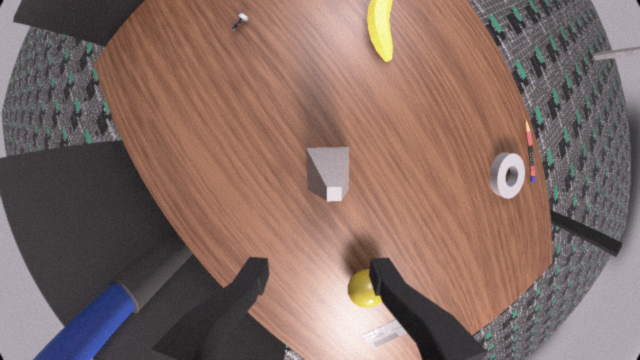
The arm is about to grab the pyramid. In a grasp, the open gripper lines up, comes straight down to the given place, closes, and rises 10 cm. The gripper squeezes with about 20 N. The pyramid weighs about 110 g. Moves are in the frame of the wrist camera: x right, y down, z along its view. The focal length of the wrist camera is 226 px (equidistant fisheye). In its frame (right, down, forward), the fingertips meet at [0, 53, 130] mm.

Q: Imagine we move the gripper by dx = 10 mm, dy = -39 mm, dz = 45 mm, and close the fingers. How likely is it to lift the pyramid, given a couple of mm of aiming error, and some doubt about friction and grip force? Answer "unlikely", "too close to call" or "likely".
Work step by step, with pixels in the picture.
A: Open fingertips: [292, 198] and [371, 199]
Their height above the table: 97 mm
Way in: clear.
The fingers overlap it by 21 mm from their tips.
Width at the pads: 16 mm
Once gripped, the pads press on it about 10° from head-on.
Weight: about 110 g
Center of mass: [329, 173], 6 mm horizontally from the middle of where it's gripped
The pads can hold that.
Answer: likely

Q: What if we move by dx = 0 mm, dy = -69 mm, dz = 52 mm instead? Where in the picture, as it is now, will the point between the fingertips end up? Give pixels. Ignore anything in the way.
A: [319, 161]

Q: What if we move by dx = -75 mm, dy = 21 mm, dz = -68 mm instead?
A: [151, 345]
